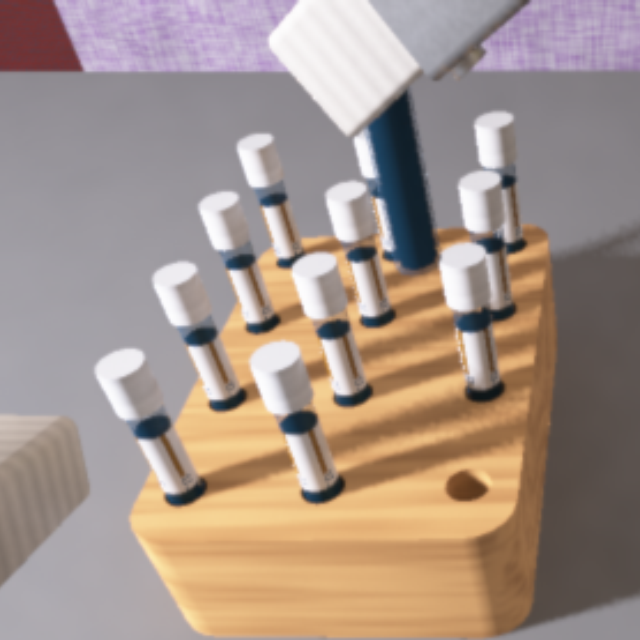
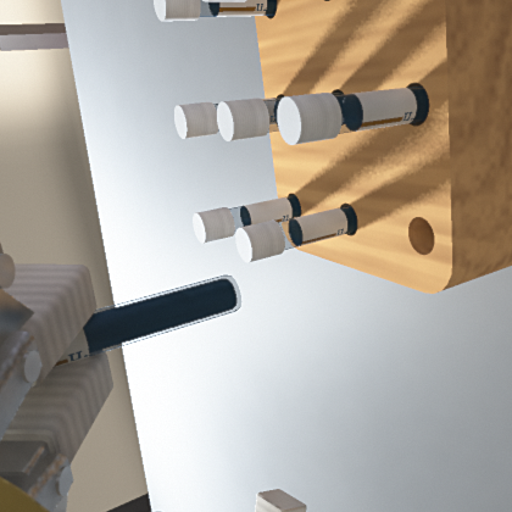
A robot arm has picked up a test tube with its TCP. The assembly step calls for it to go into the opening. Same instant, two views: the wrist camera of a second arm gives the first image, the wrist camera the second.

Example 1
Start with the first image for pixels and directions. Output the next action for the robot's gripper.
Move the test tube 0.7 mm to the right. Then guide it straight in.
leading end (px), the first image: (419, 264)
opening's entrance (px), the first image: (468, 485)
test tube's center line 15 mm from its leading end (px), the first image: (401, 180)
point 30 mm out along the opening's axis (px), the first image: (445, 372)
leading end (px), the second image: (233, 292)
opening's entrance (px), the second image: (421, 236)
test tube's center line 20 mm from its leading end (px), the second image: (142, 318)
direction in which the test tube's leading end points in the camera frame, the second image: [0.82, -0.26, 0.51]
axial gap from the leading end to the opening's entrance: 53.8 mm
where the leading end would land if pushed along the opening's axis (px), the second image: (419, 238)
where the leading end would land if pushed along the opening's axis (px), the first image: (465, 487)

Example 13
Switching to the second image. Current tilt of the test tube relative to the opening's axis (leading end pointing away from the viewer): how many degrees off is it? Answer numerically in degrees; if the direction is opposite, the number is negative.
0

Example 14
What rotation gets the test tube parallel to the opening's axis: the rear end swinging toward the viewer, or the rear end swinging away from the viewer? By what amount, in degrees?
0°

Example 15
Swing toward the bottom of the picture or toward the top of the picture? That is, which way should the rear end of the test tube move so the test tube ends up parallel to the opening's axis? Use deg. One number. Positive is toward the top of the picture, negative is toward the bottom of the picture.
0
